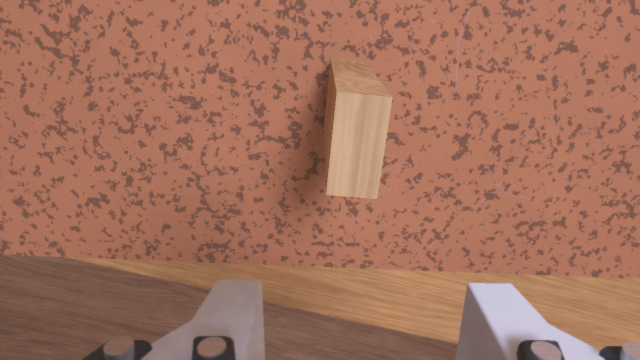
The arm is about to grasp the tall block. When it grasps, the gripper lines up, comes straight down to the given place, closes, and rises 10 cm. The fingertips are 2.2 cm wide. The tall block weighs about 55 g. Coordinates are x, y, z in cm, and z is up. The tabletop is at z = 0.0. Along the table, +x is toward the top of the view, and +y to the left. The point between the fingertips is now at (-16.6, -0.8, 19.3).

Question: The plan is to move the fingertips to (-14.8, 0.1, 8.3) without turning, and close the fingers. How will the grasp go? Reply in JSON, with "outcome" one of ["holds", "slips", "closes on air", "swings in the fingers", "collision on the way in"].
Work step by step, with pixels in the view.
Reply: Open fingertips: (271, 123) and (372, 124)
Their height above the table: 8.3 cm
Way in: a finger hits the tall block at (381, 170).
Answer: {"outcome": "collision on the way in"}

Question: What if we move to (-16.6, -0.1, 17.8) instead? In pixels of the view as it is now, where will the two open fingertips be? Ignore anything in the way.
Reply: (244, 283) and (418, 285)

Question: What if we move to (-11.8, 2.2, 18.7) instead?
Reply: (104, 103) and (330, 106)

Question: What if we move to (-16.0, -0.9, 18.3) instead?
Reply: (271, 274) and (456, 276)

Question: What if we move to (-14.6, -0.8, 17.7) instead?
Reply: (267, 211) and (451, 213)
